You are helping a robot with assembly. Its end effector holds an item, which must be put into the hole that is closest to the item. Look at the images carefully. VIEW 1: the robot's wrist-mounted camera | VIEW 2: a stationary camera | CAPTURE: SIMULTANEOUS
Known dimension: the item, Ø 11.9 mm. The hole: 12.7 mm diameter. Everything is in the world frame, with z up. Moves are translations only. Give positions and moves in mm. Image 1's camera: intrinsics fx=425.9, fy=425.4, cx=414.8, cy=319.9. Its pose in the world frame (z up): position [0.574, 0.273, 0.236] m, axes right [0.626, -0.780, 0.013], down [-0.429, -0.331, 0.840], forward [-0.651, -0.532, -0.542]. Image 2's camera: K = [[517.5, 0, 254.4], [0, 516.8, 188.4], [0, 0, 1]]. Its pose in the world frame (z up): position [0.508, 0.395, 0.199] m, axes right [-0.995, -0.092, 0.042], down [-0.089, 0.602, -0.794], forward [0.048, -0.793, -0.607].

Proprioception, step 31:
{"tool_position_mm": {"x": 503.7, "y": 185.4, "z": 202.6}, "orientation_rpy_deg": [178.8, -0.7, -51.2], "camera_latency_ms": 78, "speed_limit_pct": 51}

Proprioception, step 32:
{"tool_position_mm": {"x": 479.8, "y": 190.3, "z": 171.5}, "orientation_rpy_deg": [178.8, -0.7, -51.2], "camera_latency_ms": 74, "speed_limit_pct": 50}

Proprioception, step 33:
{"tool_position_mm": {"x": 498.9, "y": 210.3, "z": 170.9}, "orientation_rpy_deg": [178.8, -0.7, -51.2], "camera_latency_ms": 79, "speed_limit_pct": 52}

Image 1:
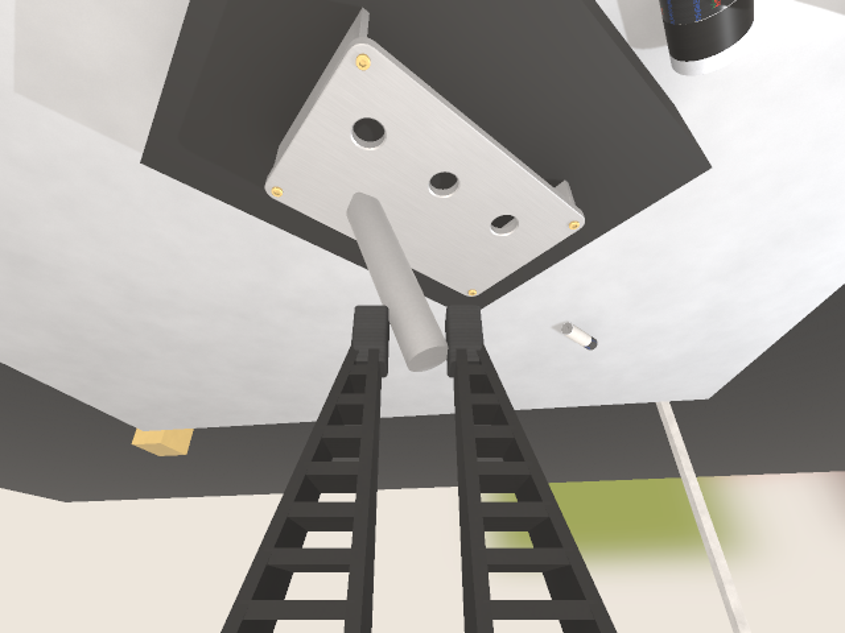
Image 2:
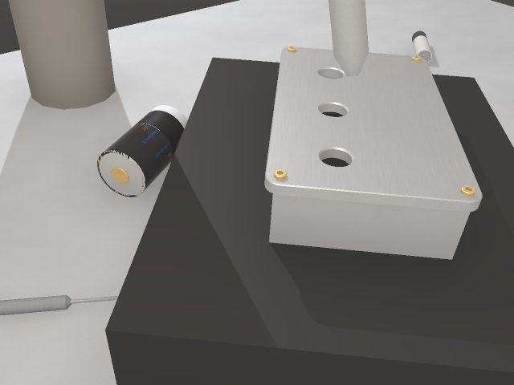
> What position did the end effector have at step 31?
{"x": 503.7, "y": 185.4, "z": 202.6}
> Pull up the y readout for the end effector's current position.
210.3 mm
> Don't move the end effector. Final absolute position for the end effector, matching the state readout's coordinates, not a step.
{"x": 498.9, "y": 210.3, "z": 170.9}
